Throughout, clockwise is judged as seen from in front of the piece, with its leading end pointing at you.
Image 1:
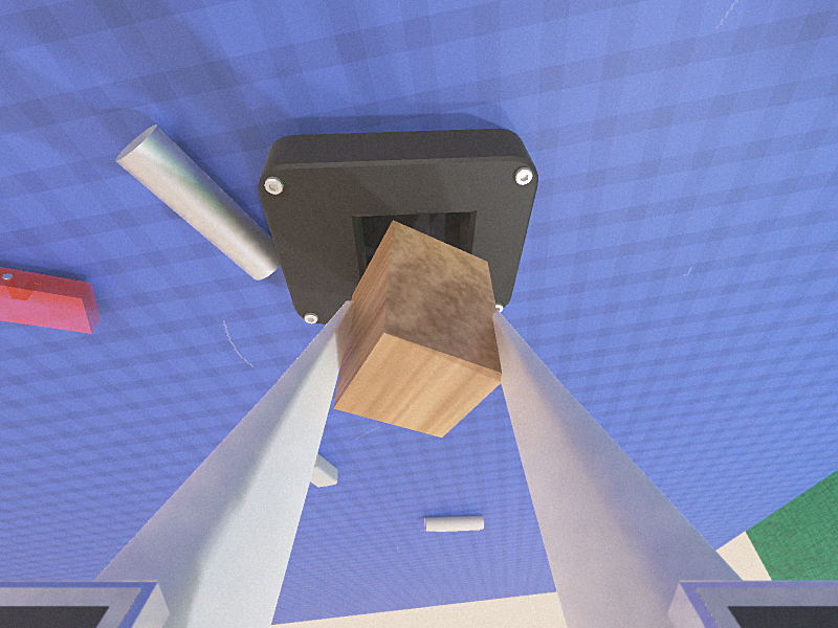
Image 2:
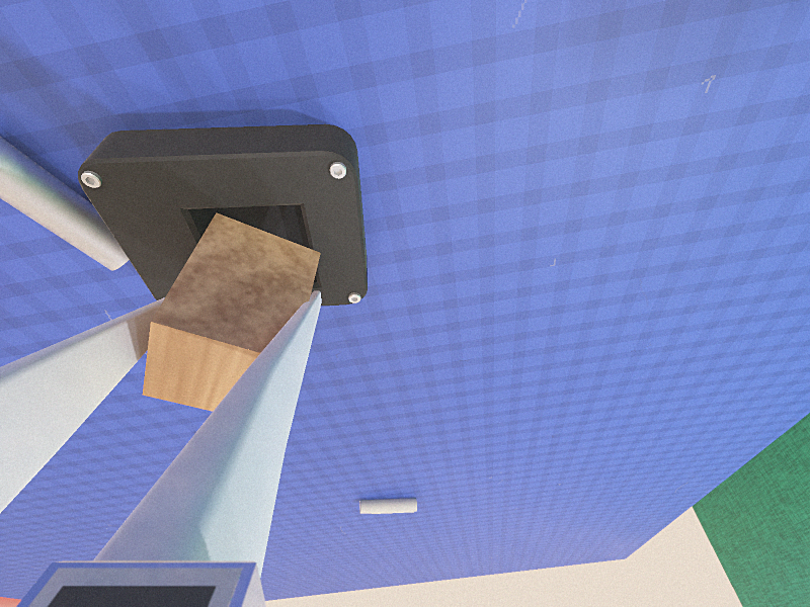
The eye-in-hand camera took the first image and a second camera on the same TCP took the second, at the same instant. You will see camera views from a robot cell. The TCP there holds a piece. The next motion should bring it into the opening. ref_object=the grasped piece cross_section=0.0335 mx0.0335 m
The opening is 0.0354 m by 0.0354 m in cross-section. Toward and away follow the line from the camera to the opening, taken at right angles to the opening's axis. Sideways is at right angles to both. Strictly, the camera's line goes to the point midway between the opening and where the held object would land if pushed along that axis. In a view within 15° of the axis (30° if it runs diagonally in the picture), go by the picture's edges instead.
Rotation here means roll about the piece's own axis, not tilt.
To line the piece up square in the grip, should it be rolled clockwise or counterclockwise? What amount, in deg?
Clockwise, 27°

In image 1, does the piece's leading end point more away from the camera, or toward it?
Away
